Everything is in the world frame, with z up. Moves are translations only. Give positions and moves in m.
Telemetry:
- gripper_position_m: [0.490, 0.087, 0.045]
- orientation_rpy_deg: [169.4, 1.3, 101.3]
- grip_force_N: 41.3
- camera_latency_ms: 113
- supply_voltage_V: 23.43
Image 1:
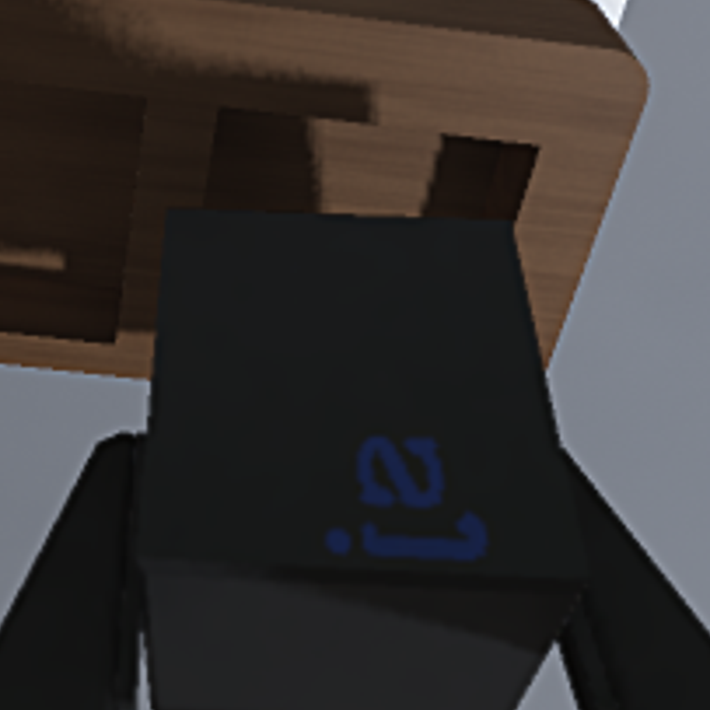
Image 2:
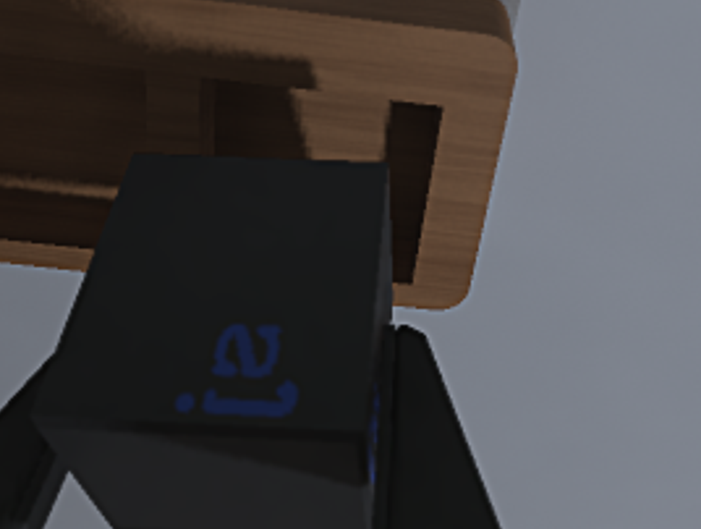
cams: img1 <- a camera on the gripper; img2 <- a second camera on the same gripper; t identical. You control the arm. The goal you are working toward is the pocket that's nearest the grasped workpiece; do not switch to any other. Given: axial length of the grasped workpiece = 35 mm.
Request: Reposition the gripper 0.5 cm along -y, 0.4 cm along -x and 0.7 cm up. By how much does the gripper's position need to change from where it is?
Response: [-0.004, -0.005, 0.007]
